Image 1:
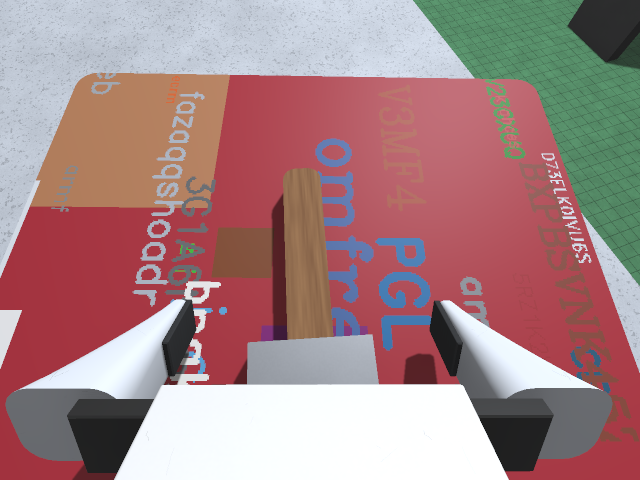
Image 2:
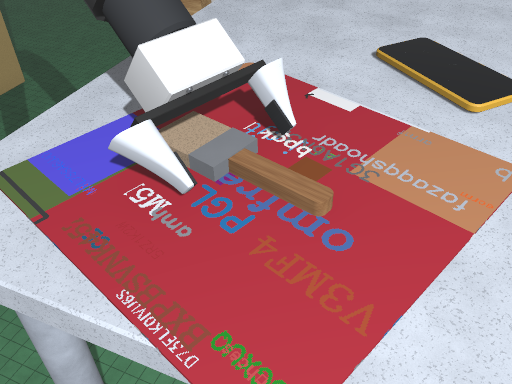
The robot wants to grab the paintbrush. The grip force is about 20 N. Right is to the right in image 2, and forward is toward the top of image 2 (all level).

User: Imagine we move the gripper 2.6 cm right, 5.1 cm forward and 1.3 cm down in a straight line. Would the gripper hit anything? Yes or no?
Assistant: Yes
